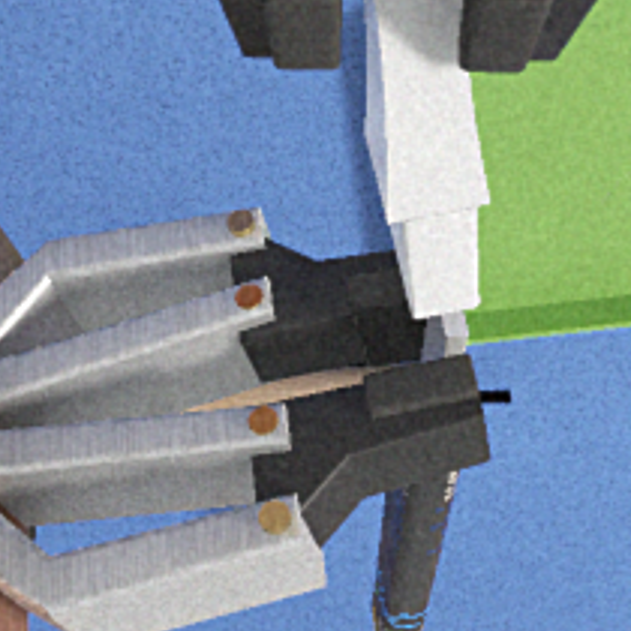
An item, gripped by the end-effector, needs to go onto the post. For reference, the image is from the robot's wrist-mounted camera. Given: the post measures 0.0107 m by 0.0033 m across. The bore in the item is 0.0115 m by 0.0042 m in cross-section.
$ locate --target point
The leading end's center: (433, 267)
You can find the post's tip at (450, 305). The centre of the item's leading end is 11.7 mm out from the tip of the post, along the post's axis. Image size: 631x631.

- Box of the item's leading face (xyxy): [390, 216, 479, 320]
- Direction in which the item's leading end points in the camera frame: [0.13, 0.59, 0.80]
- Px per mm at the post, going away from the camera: 5.7
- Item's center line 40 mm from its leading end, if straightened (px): (465, 50)
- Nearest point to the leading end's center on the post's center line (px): (458, 258)
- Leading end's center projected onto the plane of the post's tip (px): (426, 314)
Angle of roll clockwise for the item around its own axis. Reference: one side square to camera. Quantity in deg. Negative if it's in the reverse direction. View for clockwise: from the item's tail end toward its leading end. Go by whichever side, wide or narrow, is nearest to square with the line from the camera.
-8
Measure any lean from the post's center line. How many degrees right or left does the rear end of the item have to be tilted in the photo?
8° right.
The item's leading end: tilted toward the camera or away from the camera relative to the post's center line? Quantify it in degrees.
Toward, 1°
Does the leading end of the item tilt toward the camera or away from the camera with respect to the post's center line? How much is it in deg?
Toward, 1°
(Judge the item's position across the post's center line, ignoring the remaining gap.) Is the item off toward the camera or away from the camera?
toward the camera
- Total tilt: 8°
